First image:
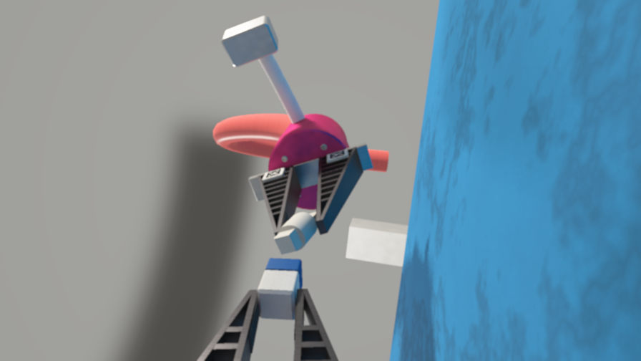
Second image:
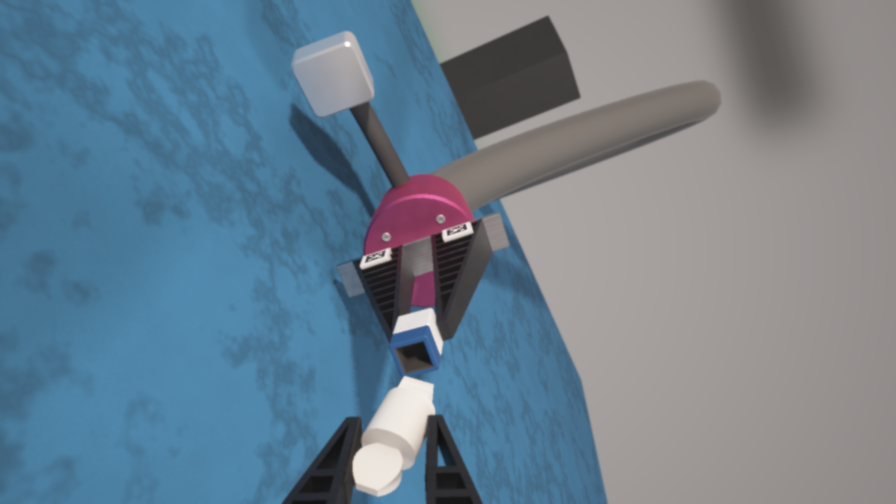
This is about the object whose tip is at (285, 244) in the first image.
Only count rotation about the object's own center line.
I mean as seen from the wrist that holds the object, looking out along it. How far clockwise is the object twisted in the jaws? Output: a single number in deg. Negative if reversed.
6
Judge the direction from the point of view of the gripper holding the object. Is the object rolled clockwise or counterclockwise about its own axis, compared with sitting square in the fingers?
clockwise
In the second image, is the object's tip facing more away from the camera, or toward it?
away
